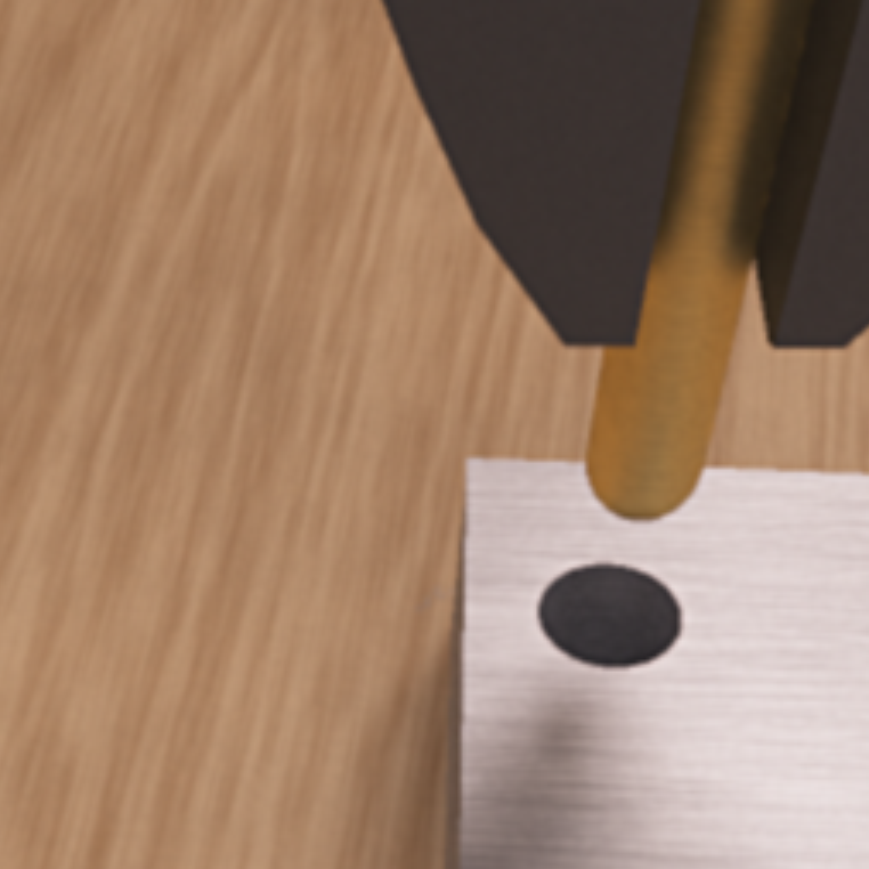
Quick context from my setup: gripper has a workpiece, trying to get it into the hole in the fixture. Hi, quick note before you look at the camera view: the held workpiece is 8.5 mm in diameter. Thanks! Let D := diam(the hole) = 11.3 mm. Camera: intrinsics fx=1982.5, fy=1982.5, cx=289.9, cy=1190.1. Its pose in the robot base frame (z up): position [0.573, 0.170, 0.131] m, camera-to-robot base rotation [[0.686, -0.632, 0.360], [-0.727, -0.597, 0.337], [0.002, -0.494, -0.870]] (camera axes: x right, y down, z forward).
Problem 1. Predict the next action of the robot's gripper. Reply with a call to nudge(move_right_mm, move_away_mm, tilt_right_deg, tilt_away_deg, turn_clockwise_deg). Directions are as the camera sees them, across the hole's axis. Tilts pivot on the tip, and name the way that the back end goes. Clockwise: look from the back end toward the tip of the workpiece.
nudge(-0.3, -0.1, 0, 0, 0)
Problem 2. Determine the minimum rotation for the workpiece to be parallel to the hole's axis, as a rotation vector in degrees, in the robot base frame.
[0, 0, 0]
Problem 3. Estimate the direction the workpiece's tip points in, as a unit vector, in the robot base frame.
[-0.01, 0.00, -1.00]
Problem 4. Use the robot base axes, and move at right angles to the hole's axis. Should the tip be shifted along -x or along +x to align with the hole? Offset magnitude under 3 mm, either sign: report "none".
none
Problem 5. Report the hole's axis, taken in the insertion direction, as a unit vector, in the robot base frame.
[0.00, 0.00, -1.00]
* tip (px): (635, 506)
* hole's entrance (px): (610, 615)
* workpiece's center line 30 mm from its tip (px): (715, 105)
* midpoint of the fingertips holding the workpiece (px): (689, 270)
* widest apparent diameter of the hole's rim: 147 px
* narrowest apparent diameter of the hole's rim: 105 px
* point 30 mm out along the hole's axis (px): (676, 266)
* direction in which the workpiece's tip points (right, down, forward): [-0.01, 0.50, 0.87]
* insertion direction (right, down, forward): [0.00, 0.49, 0.87]
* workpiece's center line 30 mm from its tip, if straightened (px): (712, 106)
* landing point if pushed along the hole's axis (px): (614, 615)
